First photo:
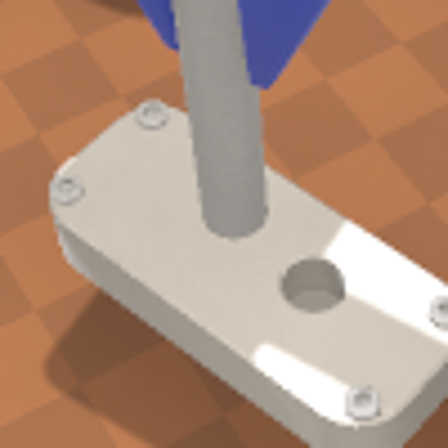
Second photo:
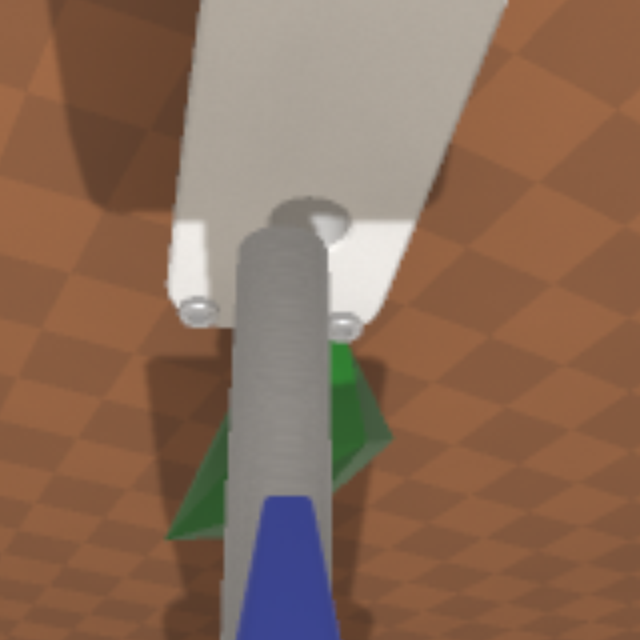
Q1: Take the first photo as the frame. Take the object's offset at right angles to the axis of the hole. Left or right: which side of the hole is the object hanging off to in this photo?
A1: left
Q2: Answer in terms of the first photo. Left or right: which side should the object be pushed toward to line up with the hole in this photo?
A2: right
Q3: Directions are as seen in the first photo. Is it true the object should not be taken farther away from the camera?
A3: Yes
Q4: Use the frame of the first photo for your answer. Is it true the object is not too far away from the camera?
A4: No
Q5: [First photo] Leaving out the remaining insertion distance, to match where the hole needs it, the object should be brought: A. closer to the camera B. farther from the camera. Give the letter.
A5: A
